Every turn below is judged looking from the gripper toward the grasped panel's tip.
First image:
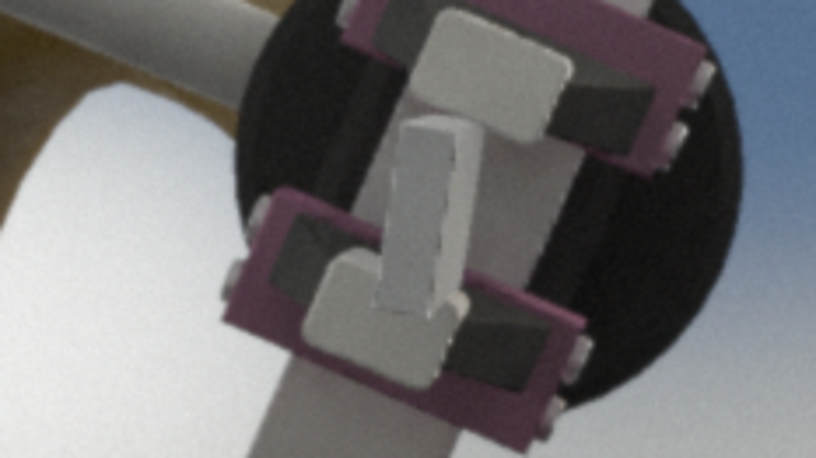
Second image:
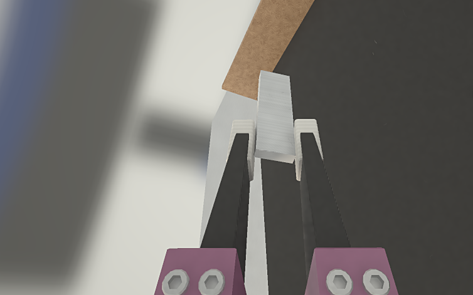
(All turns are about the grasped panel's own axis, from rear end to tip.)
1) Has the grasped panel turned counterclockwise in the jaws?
No
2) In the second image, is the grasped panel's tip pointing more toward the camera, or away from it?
Away
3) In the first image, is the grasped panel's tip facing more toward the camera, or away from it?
Toward
